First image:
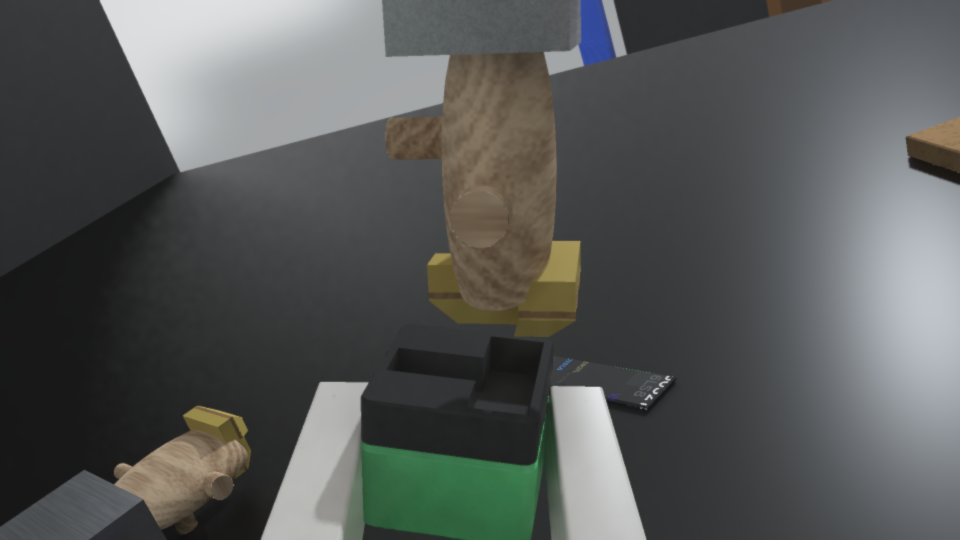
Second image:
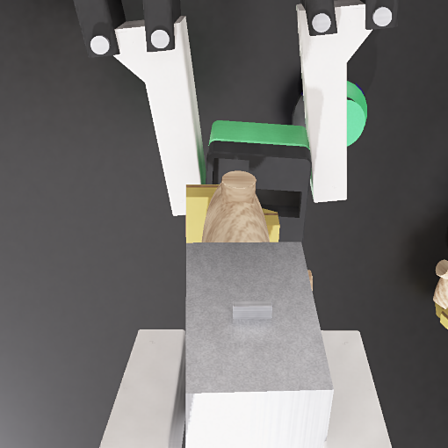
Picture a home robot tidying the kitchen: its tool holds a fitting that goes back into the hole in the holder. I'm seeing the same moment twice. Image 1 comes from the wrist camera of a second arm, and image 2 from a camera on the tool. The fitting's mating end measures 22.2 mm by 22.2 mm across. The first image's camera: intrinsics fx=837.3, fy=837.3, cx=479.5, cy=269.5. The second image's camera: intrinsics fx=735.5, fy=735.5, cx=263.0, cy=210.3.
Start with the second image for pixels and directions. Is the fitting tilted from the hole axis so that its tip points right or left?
Left

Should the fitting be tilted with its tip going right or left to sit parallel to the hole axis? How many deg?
5° right

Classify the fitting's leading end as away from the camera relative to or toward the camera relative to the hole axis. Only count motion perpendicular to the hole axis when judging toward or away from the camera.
Toward

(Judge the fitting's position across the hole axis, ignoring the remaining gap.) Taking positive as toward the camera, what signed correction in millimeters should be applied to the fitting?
-1.1 mm

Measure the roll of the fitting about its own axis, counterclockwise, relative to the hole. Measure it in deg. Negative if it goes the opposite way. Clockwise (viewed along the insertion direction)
1

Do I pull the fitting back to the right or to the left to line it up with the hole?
right

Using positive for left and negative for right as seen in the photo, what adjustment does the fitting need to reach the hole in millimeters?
-6.4 mm

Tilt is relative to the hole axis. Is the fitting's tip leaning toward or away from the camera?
It's leaning toward the camera.

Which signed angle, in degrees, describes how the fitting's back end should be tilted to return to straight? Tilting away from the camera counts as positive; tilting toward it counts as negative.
-5°
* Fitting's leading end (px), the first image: (505, 319)
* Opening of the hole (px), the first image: (463, 367)
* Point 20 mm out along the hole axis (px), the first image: (468, 250)
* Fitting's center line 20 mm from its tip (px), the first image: (501, 191)
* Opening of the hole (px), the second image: (256, 202)
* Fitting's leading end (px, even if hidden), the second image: (230, 214)
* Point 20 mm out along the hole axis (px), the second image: (255, 239)
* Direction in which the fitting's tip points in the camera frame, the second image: [-0.09, -0.55, 0.83]
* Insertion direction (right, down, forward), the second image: [0.00, -0.46, 0.89]
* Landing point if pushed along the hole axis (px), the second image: (232, 197)
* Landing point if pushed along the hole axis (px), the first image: (502, 374)

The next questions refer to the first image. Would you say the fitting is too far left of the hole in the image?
No

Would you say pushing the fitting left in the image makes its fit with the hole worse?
No
